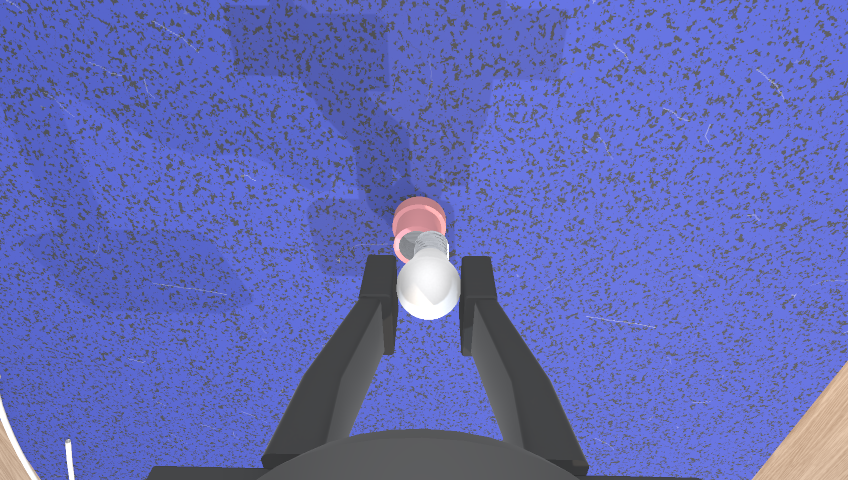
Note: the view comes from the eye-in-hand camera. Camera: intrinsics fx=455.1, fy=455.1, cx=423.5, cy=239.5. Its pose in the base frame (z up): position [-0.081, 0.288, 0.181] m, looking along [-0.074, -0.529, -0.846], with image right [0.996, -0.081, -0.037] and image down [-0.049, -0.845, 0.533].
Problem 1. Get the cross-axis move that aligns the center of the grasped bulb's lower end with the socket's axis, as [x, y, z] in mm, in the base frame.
[-6.2, -1.7, 0.0]
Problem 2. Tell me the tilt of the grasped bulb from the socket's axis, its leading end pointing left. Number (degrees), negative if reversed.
-1
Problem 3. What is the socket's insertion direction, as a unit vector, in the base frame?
[0.00, 0.00, -1.00]
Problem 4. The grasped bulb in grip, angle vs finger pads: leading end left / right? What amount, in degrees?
right, 2 degrees
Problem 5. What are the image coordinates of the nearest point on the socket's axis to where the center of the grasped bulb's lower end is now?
[417, 248]
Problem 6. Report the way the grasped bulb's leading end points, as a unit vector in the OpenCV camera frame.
[0.05, -0.51, 0.86]
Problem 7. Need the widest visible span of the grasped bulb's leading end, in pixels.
33 px
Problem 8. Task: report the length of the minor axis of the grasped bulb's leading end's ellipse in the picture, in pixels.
28 px
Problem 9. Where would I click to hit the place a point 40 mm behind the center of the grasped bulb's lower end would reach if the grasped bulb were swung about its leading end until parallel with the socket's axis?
[429, 309]
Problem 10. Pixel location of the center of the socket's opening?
[417, 246]
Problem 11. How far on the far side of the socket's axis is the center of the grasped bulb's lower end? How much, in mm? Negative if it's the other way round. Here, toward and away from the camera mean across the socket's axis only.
-2.5
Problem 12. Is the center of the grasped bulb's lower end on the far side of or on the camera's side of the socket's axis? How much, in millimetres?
camera's side, 2.5 mm
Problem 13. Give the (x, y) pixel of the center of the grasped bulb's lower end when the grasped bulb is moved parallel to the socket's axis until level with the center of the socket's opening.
[431, 242]
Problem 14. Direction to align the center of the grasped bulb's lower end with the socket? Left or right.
left
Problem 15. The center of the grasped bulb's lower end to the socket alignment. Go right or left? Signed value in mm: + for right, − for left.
-5.9
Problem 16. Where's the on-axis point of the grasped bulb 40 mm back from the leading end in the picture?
[427, 306]
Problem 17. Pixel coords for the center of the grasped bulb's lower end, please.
[431, 244]
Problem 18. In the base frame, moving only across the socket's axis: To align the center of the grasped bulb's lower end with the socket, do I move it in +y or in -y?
-y
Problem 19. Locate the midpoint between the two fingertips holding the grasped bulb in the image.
[428, 285]
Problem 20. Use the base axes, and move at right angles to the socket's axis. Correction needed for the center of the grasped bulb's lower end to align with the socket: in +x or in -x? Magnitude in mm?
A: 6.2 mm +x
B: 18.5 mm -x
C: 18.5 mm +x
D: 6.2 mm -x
D
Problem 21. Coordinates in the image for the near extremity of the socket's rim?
[418, 231]
